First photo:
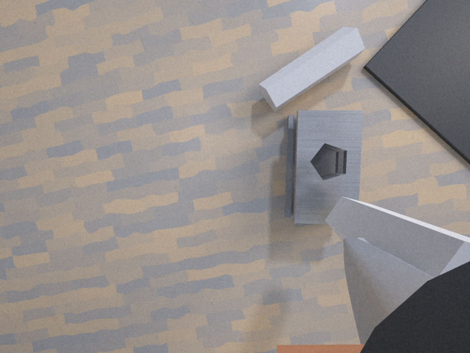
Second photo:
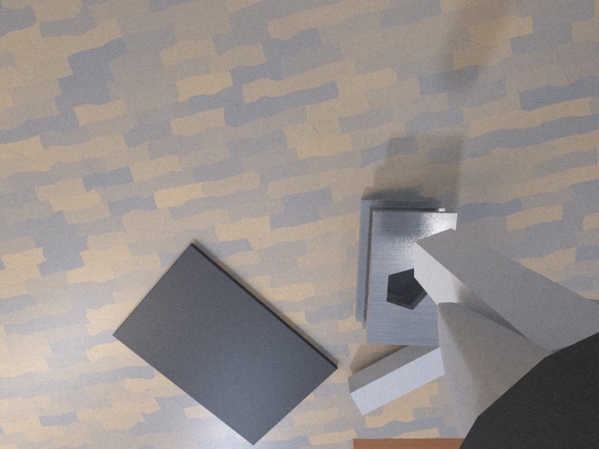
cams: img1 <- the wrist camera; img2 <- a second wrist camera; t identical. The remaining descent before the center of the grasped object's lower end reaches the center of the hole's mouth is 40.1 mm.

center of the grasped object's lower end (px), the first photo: x=350, y=219
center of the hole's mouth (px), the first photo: x=330, y=161
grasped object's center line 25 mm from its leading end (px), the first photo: x=372, y=231
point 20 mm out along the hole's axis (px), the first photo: x=340, y=161
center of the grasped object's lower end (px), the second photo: x=440, y=258
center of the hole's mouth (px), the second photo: x=407, y=289
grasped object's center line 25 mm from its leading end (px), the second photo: x=467, y=280
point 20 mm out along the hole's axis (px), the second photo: x=418, y=304
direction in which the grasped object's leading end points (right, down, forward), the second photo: [0.06, -0.21, 0.98]
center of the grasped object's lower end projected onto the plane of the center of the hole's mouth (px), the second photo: x=412, y=235
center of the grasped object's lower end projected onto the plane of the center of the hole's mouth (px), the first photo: x=328, y=206
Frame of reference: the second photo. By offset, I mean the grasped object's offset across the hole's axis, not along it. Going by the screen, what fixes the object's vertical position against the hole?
Bring it lower
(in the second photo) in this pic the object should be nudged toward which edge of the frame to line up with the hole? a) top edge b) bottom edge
b
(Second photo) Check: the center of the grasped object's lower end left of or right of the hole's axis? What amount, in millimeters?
0 mm
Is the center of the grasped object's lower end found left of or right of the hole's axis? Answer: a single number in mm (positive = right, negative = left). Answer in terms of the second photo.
0
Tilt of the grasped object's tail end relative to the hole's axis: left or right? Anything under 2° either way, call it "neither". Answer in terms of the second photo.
neither
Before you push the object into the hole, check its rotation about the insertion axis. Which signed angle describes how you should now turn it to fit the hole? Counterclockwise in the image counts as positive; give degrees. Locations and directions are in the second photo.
-5°
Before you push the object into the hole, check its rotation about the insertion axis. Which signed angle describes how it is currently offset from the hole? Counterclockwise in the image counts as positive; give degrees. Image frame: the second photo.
+5°
